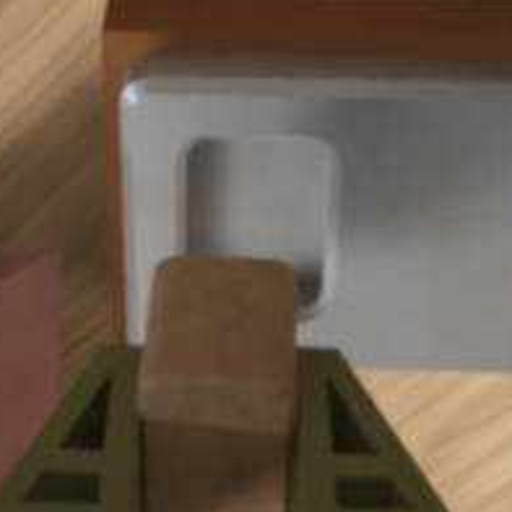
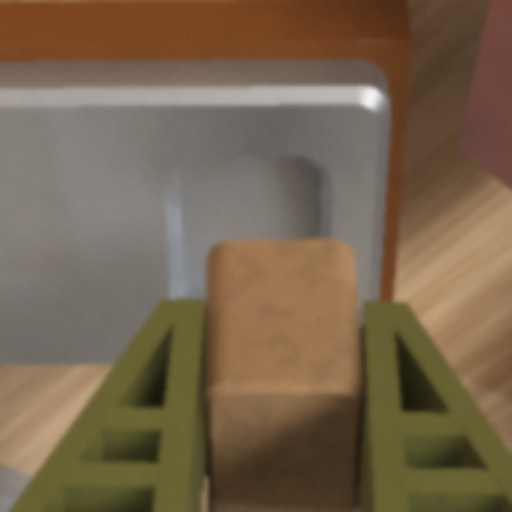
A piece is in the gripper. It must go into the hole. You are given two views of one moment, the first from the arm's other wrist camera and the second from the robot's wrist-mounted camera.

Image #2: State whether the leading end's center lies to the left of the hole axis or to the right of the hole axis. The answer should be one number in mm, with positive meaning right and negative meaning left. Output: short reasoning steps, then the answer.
Leading end at [279, 315], hole at [249, 249]
Gap along the axis ≈ 15.9 mm
Pushed straight in, it lands at [277, 226]
Its miss has a component of 29.0 px right
Scale that way ≈ 8.56 px/mm
Offset = 29.0 / 8.56 = 3.4 mm
Answer: 3.4

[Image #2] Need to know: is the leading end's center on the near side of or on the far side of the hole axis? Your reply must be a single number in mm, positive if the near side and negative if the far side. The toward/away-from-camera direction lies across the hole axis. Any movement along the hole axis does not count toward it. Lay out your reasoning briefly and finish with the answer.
Image #2: leading end at [279, 315], hole at [249, 249]
Image #1: leading end at [222, 340], hole at [256, 233]
Let g be the gap along the axis, d the offset away from image #2's camera, and s the offset to the right in image #2
s ≈ 3.4 mm
In image #2 it looks 7.2 mm out along the axis: 0.62 g + 0.79 d - 0.01 s = 7.2
In image #1 it looks 11.9 mm out along the axis: 0.57 g - 0.82 d = 11.9
Solving: g = 16.0 mm, d = -3.4 mm
Answer: 3.4

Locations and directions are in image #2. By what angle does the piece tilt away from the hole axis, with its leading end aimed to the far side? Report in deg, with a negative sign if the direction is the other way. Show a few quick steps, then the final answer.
If it were straight, the piece would be seen about 41° from end-on
It's seen about 43° from end-on
Its rear end leans 43 - 41 = 2° to the far side, so its leading end points to the near side
Answer: -2

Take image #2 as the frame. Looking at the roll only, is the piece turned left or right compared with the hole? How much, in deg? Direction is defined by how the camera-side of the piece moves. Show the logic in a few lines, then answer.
Across its leading end, its midline runs from [215, 315] to [343, 315]
Matched to the hole, that would run from [215, 315] to [343, 315]
So it's rolled about 0°
Answer: 0°
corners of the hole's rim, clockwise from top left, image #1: [185, 143], [333, 146], [321, 316], [185, 312]
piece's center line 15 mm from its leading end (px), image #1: [217, 426]
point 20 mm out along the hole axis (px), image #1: [253, 340]
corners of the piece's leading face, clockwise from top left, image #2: [214, 240], [347, 239], [340, 384], [217, 384]
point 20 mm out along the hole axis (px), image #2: [248, 363]
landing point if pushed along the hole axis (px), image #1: [227, 255]
